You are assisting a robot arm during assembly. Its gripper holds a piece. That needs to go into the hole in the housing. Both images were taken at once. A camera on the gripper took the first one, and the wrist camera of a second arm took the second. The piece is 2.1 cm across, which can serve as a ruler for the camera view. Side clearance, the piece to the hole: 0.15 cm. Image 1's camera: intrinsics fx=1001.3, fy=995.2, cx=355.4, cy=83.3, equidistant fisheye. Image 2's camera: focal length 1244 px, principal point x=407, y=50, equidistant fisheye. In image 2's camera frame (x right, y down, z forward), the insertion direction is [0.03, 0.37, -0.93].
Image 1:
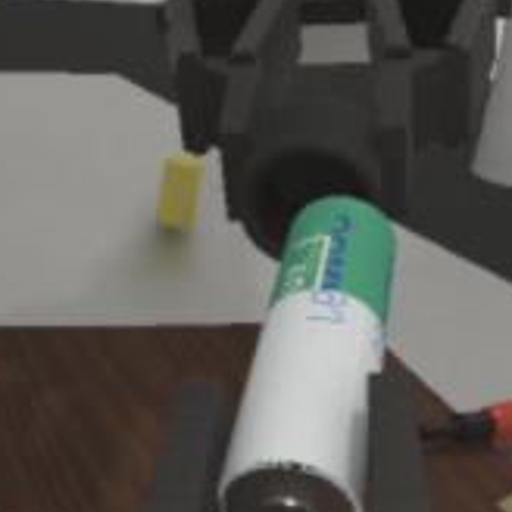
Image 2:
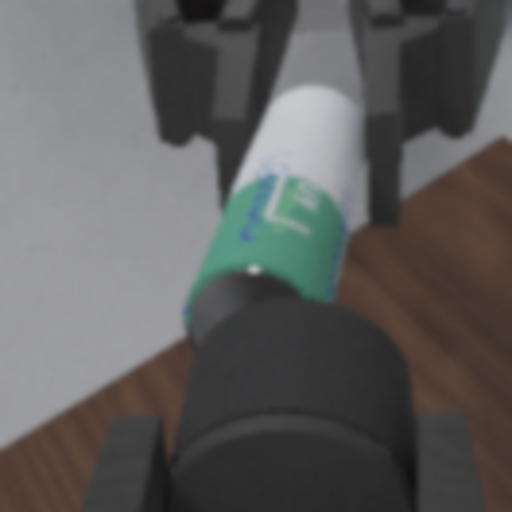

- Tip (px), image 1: x=342, y=241
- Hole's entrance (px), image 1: x=309, y=209
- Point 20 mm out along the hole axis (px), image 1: x=303, y=259
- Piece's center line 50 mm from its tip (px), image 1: x=307, y=416
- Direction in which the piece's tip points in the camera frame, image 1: [0.10, -0.42, 0.90]
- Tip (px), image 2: x=253, y=326
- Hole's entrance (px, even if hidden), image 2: x=299, y=391
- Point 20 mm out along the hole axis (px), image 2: x=306, y=310
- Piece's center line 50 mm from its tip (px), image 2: x=300, y=180
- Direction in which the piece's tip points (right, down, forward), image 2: [-0.06, 0.33, -0.94]
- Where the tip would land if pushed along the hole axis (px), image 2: x=244, y=387
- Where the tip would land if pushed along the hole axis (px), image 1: x=344, y=204
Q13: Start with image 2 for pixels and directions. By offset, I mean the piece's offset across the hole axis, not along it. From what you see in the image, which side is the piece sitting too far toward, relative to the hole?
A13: The left
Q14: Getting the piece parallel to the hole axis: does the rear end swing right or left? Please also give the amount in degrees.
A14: Left, 5.3 deg
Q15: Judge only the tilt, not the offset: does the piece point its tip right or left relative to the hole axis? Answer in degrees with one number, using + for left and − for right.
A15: 5.3
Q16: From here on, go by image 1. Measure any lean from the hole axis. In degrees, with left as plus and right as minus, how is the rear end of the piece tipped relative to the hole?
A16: +4.6°
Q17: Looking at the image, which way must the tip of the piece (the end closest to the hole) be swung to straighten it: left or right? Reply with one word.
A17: left
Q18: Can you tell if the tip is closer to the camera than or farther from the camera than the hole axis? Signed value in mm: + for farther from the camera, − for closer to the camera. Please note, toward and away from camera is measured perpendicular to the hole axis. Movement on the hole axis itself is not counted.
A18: -1.7
